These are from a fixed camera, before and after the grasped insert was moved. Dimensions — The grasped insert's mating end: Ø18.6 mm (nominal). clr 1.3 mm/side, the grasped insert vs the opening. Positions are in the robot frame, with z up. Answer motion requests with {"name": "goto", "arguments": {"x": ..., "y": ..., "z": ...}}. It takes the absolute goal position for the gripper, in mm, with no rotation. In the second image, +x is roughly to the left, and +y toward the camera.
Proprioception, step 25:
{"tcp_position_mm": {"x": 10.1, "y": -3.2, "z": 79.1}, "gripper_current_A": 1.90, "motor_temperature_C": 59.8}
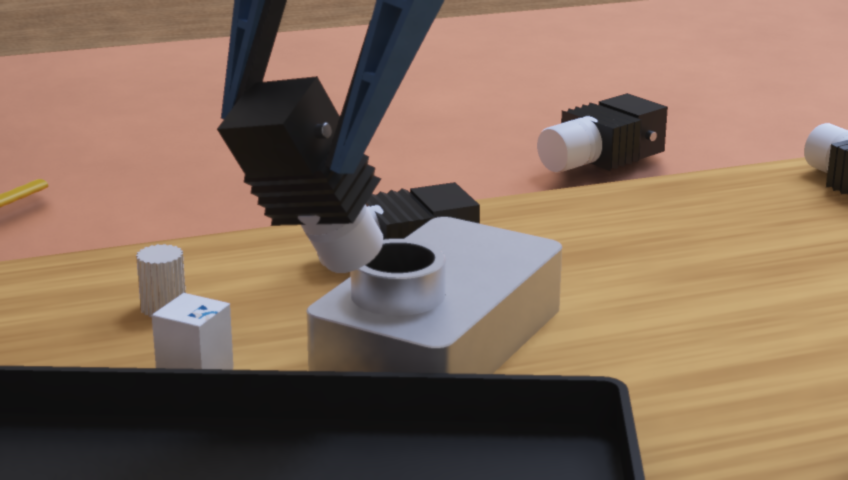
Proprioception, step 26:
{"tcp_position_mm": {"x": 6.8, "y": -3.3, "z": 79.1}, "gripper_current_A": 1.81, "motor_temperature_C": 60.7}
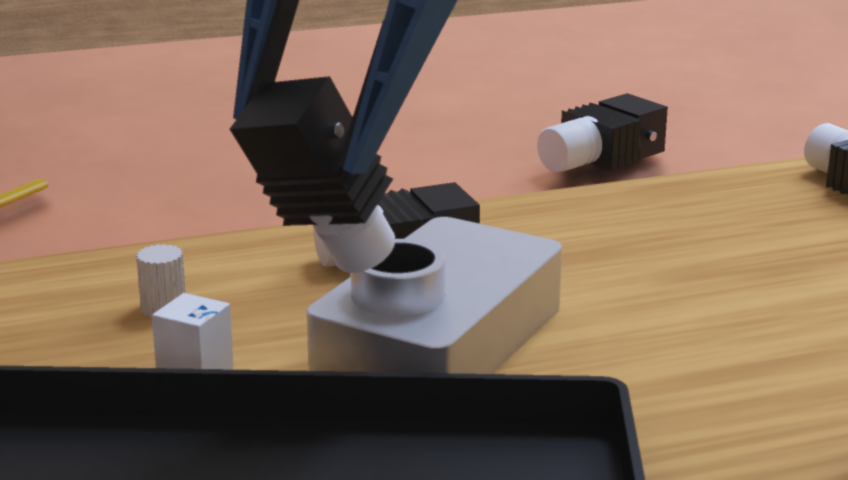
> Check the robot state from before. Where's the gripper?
{"x": 6.8, "y": -3.3, "z": 79.1}
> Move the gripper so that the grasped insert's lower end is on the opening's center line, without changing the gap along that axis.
{"name": "goto", "arguments": {"x": -1.5, "y": -17.6, "z": 79.1}}
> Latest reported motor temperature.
60.7 C
